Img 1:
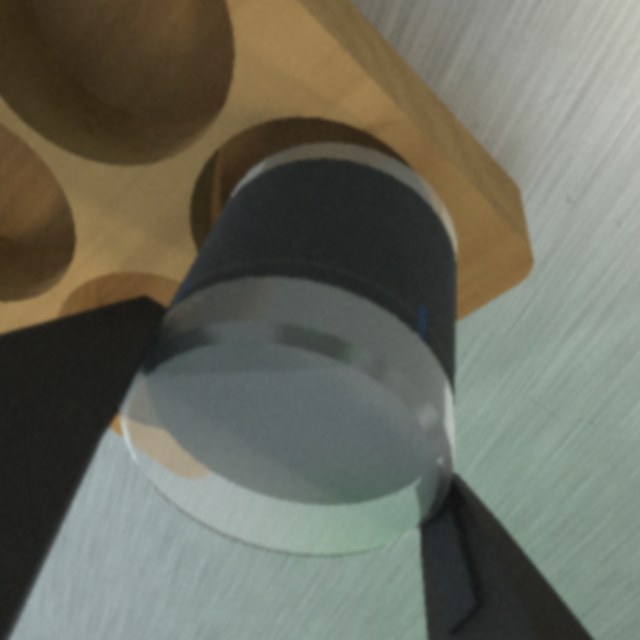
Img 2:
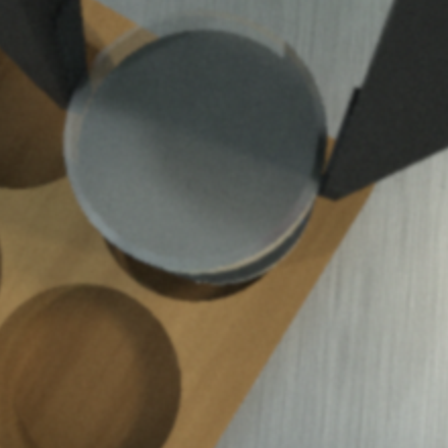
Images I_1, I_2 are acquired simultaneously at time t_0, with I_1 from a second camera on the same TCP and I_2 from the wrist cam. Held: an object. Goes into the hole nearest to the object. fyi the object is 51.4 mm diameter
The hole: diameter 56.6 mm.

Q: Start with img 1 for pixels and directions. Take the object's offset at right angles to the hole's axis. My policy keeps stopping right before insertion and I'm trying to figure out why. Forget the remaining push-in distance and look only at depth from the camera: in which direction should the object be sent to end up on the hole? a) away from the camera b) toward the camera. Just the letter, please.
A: a

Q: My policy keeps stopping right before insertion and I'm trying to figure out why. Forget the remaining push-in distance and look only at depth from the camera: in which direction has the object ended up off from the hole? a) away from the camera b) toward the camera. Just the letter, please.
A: b

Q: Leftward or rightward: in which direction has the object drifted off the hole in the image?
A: Rightward

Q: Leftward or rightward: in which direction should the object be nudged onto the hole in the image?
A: Leftward
